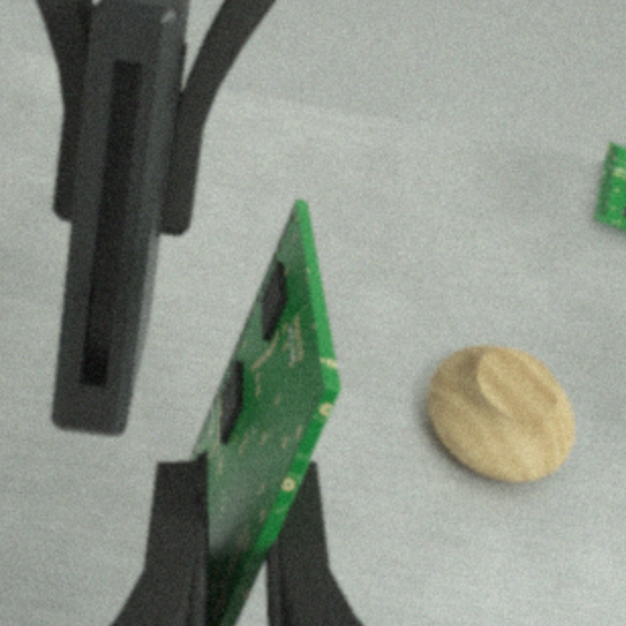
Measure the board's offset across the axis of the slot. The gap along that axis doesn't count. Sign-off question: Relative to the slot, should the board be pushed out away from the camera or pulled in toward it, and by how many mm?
In toward the camera, 10.1 mm
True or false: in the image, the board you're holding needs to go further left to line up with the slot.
True
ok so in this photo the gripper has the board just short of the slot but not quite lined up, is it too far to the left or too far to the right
too far to the right
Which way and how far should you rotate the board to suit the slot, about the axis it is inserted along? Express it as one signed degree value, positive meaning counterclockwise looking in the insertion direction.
+13°
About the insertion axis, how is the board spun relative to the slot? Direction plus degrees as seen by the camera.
CW 13°
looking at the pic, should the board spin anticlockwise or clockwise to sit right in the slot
anticlockwise
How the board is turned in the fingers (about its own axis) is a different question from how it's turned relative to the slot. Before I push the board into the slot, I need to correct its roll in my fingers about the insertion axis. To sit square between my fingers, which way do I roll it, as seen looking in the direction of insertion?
Counterclockwise
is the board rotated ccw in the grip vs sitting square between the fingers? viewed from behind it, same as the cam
no
